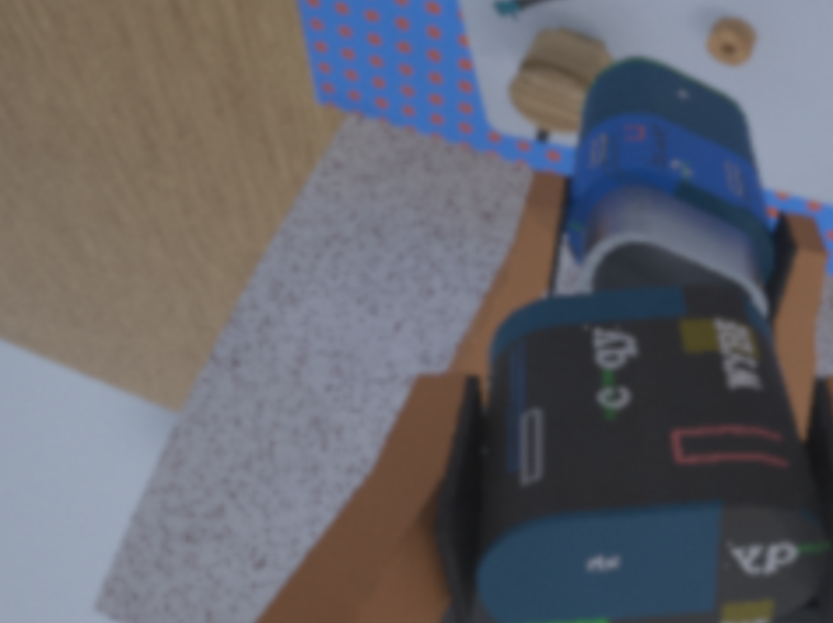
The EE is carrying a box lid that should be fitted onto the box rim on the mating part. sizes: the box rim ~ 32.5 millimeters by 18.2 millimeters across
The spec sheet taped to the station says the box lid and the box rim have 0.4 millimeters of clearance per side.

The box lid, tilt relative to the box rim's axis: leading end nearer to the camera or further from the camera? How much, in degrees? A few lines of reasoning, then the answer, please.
If it were straight, the box lid would be seen about 38° from end-on
It's seen about 41° from end-on
Its back end leans 41 - 38 = 3° further from the camera, so its leading end points nearer to the camera
So: Nearer, 3°

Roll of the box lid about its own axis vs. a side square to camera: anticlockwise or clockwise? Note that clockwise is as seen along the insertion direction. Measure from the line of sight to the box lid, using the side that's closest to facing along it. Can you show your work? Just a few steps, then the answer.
Across its leading end, its midline runs from (489, 367) to (769, 346)
Square to the camera, that would run from (491, 372) to (770, 340)
So it's rolled about 3° clockwise
So: Clockwise

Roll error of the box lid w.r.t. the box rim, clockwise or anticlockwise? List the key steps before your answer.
Across its leading end, its midline runs from (489, 367) to (769, 346)
Matched to the box rim, that would run from (498, 312) to (749, 396)
So it's rolled about 29° anticlockwise
So: Anticlockwise

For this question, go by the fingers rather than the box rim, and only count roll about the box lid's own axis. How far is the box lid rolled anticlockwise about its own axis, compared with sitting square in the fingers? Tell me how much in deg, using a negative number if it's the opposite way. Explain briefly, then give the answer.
Across its leading end, its midline runs from (489, 367) to (769, 346)
Square in the fingers, that would run from (489, 364) to (769, 348)
So it's rolled about 1° anticlockwise
So: 1

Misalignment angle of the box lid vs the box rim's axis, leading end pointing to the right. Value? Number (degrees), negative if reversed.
-5

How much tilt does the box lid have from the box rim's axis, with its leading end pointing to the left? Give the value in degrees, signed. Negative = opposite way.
5

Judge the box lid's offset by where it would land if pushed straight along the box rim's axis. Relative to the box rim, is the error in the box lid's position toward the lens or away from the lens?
Toward the lens
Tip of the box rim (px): (673, 298)
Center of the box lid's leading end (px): (630, 356)
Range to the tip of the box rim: 15.3 cm
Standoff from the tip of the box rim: 34.8 mm
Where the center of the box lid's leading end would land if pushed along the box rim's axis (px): (634, 222)
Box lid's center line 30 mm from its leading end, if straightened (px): (626, 534)
